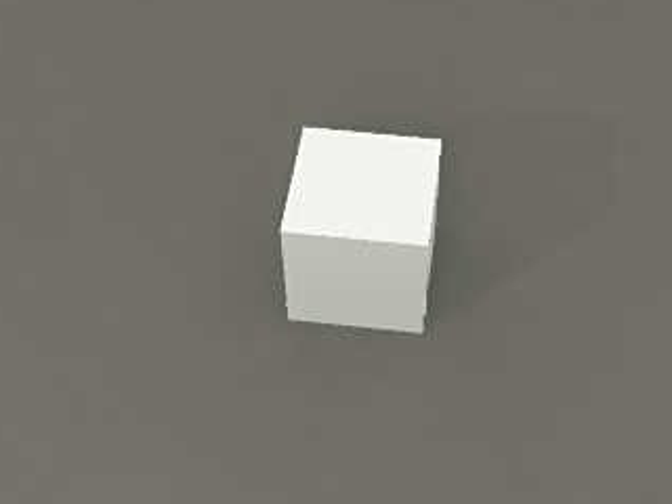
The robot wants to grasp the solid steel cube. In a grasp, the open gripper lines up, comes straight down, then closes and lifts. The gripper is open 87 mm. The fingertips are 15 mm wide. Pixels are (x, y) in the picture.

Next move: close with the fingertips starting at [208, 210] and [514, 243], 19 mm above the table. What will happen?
It's held firmly, and lifts cleanly.
